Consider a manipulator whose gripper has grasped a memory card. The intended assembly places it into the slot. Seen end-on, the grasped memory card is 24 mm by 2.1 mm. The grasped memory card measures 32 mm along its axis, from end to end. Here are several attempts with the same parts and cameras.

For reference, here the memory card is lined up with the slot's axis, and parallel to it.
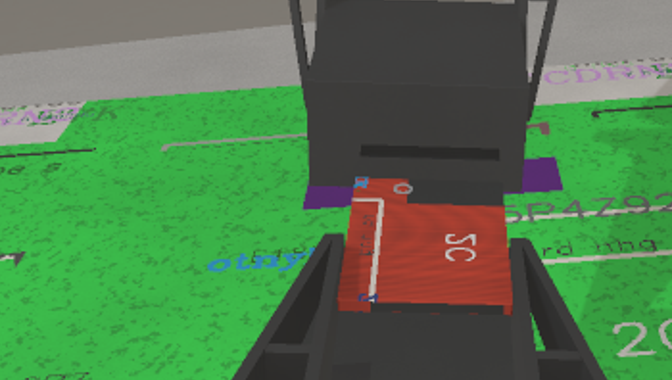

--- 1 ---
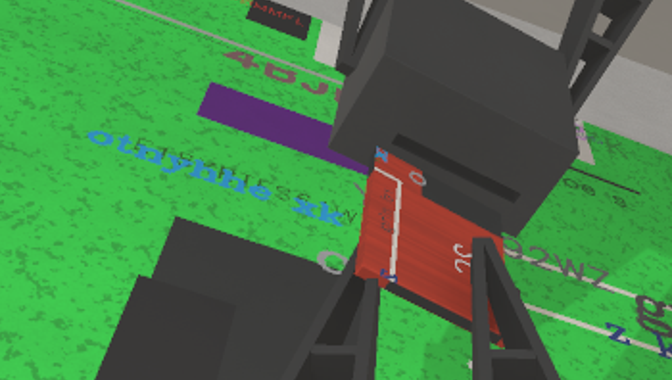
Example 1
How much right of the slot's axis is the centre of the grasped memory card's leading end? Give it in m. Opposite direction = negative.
-0.0033
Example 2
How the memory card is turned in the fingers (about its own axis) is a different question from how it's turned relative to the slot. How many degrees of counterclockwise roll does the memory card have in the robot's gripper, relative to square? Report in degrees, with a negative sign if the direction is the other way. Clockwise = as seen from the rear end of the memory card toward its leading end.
-30.6
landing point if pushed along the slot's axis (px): [438, 160]
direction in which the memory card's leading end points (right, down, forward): [-0.02, -0.49, 0.87]
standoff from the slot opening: 0.0075 m

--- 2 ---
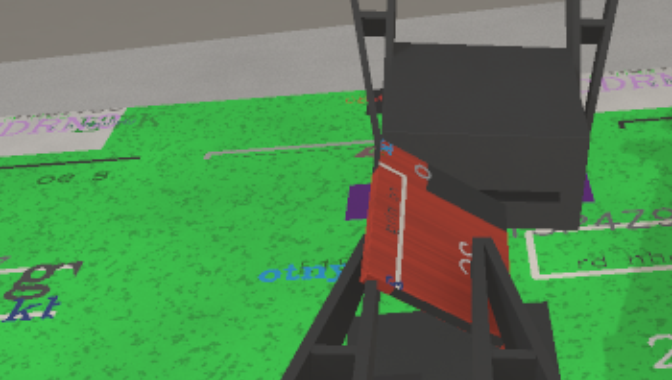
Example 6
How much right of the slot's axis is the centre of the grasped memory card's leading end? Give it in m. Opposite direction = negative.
-0.0094
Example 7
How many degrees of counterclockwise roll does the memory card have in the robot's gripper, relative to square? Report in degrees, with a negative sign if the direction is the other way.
-31.1
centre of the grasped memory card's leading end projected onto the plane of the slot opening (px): [442, 119]
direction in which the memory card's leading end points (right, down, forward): [-0.01, -0.56, 0.83]
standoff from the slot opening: 0.0190 m

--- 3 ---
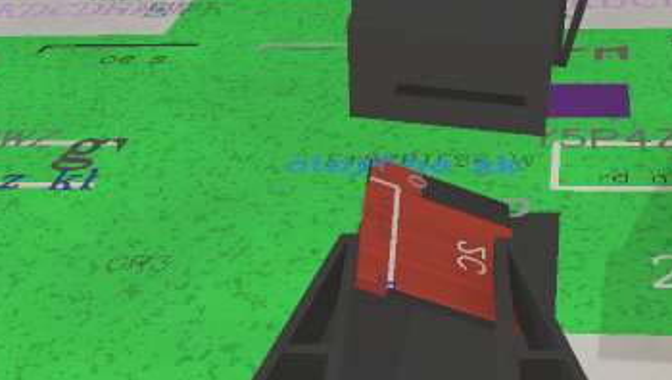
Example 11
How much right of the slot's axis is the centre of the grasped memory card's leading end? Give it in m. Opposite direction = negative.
0.0001
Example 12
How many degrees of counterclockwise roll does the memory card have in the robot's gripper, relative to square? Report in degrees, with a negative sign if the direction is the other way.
-20.5
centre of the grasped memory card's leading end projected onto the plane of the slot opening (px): [460, 95]
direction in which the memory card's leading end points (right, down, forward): [-0.02, -0.49, 0.87]
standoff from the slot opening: 0.0271 m

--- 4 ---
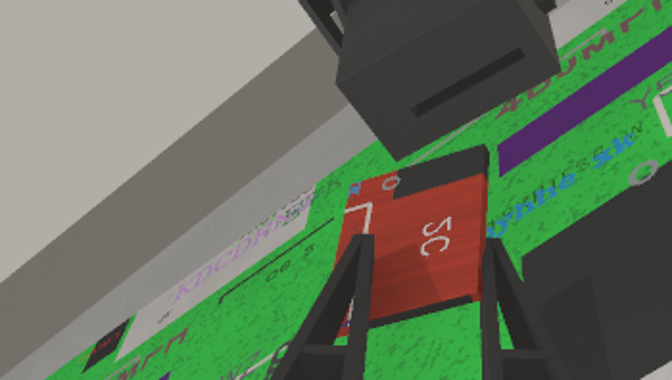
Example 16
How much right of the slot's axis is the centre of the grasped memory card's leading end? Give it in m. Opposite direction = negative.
-0.0088
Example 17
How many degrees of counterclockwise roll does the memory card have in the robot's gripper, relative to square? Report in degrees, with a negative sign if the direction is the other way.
25.9
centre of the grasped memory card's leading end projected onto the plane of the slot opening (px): [420, 80]
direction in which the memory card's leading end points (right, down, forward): [0.04, -0.62, 0.78]
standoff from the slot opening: 0.0308 m

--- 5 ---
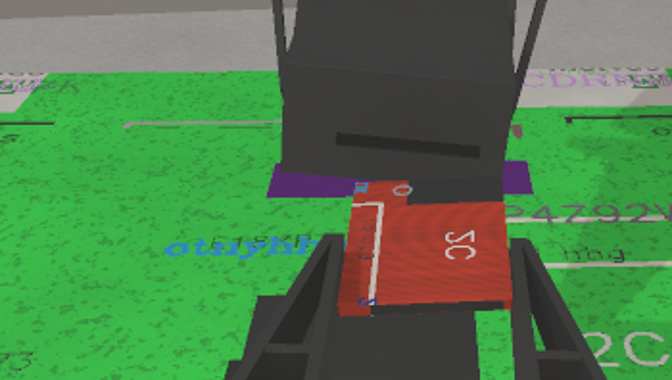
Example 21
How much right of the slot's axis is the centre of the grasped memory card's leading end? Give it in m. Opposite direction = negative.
0.0037
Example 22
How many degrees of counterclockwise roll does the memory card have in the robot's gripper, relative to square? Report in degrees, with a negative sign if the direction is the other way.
4.7
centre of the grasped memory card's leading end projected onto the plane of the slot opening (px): [429, 166]
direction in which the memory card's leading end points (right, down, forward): [-0.02, -0.49, 0.87]
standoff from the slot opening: 0.0057 m

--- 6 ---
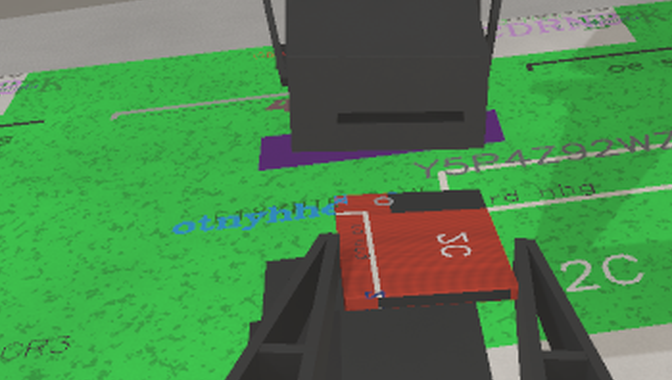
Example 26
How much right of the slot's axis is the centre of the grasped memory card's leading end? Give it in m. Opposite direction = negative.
-0.0004
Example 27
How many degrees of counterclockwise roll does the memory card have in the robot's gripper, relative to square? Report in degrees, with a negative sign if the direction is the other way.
1.0
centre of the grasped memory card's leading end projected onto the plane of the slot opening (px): [398, 105]
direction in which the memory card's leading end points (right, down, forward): [-0.16, -0.38, 0.91]
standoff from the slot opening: 0.0301 m

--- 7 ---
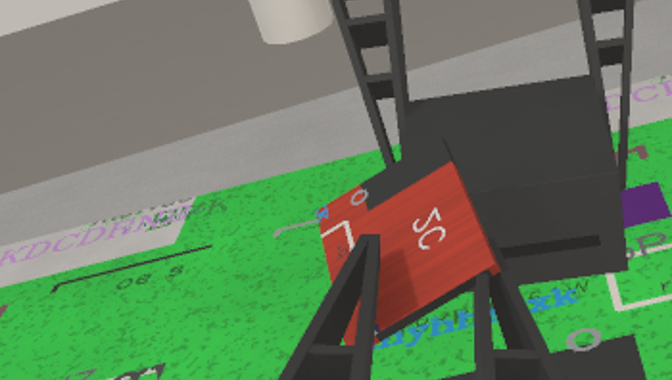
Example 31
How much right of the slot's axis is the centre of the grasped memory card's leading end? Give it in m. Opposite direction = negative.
-0.0251
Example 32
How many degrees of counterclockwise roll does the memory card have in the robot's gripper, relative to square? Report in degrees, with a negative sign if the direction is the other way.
31.1
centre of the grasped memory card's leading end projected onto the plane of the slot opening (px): [382, 165]
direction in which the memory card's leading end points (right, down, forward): [-0.25, -0.55, 0.80]
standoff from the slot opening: 0.0034 m
